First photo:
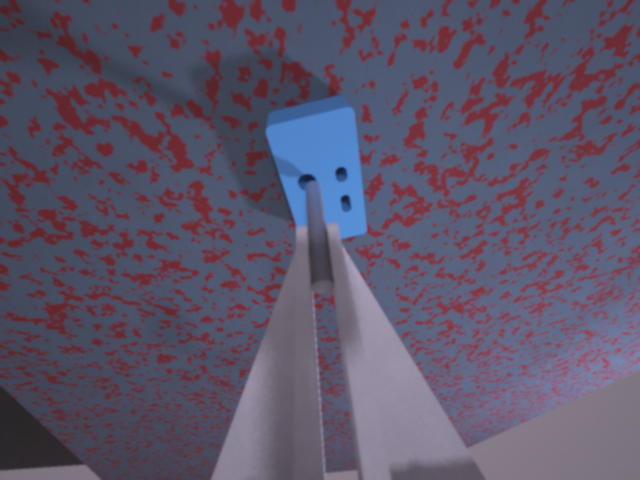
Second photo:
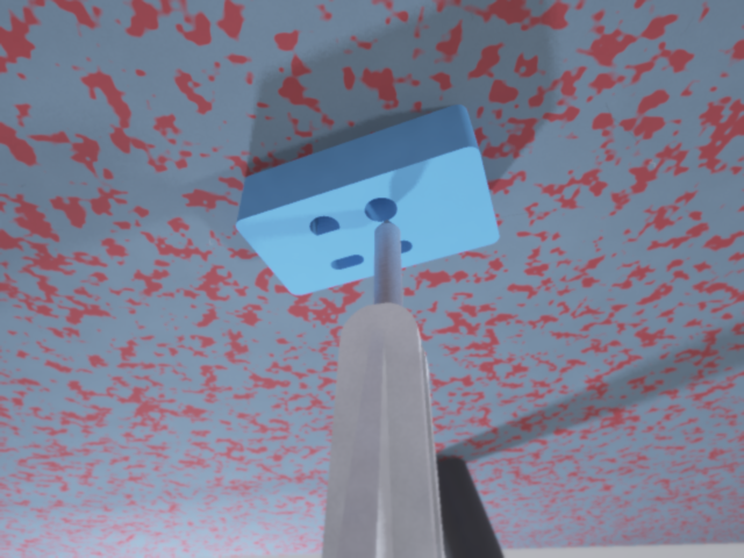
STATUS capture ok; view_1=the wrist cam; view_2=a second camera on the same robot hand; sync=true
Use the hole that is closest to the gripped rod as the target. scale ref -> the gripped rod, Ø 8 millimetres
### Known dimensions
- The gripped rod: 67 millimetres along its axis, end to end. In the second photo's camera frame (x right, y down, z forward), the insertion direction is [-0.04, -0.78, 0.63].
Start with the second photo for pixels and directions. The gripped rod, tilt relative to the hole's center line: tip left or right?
Right
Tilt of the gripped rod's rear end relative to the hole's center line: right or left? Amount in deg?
Left, 3°
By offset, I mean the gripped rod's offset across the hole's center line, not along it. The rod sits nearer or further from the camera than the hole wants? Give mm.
Further, 3 mm.
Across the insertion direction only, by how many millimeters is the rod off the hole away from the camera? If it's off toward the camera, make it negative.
+3 mm
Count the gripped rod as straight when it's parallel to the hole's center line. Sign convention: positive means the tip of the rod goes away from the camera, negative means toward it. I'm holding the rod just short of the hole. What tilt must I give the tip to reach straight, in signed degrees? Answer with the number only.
-2
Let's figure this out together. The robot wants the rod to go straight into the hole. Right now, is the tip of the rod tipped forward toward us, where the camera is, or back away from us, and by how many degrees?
Back away from us, 2 degrees.
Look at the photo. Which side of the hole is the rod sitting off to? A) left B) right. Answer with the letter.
B
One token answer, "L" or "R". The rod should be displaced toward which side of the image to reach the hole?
L
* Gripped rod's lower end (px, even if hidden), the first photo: (312, 182)
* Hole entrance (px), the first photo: (307, 182)
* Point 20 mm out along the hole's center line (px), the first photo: (310, 202)
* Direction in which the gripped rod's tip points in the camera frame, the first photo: [-0.08, -0.69, 0.72]
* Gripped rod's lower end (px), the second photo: (387, 221)
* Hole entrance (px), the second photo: (380, 209)
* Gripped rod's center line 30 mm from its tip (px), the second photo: (388, 297)
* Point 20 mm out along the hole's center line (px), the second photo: (384, 257)
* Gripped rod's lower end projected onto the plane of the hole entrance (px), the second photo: (386, 215)
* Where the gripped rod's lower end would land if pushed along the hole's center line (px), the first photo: (312, 179)
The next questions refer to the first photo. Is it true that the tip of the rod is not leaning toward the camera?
No
